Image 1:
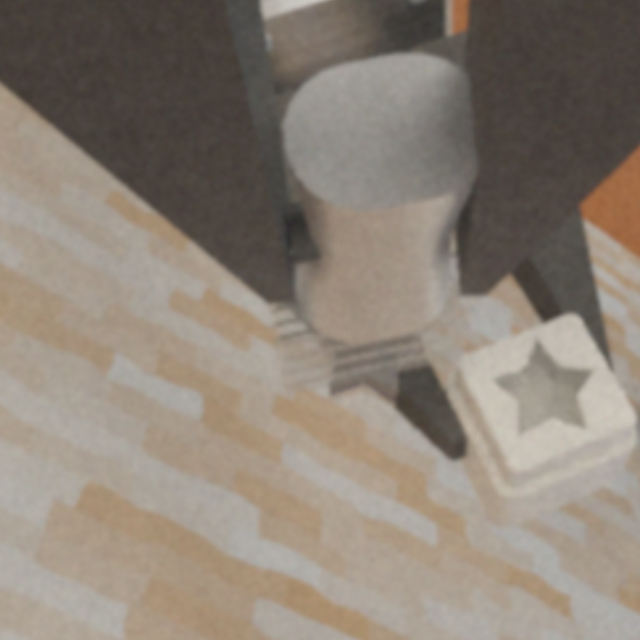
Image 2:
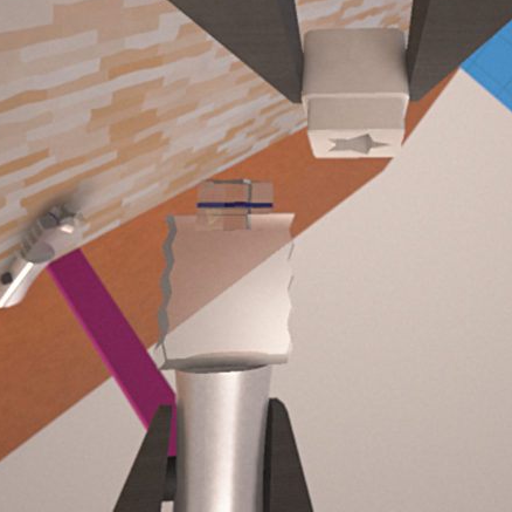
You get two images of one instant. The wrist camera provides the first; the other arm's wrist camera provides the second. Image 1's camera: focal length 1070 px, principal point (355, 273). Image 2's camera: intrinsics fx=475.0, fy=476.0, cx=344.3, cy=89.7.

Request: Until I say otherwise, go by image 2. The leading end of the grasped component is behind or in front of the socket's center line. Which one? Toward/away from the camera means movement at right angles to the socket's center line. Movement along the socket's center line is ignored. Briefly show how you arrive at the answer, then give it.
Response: Image 2: tip at (234, 181), socket at (356, 145)
Image 1: tip at (365, 363), socket at (545, 389)
Let g be the gap along the axis, d the offset away from image 2's camera, and s the offset to the right in image 2
s ≈ -27.5 mm
In image 2 it looks 7.4 mm out along the axis: 0.95 g + 0.3 d + 0.04 s = 7.4
In image 1 it looks -4.2 mm out along the axis: 0.41 g - 0.75 d + 0.52 s = -4.2
Solving: g = 11.3 mm, d = -7.3 mm
Final answer: in front

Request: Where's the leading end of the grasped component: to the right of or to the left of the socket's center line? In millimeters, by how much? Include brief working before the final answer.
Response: Tip at (234, 181), socket at (356, 145)
Gap along the axis ≈ 11.2 mm
Pushed straight in, it lands at (238, 132)
Its miss has a component of 117.3 px to the left
Scale that way ≈ 4.27 px/mm
Offset = 117.3 / 4.27 = 27.5 mm
Final answer: 27.5 mm left

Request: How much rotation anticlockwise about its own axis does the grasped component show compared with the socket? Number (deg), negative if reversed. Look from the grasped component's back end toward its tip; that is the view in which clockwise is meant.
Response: -9

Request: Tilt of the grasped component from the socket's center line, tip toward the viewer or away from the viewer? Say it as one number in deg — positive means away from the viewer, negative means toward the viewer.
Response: -8

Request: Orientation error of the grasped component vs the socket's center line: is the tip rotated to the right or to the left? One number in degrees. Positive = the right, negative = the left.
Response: -1
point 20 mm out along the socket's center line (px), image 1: (561, 334)
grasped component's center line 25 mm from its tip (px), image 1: (370, 307)
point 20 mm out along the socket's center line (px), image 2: (357, 230)
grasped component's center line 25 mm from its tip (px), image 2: (228, 308)
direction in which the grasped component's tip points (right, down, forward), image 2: [-0.01, -0.96, 0.27]
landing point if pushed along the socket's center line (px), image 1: (367, 392)
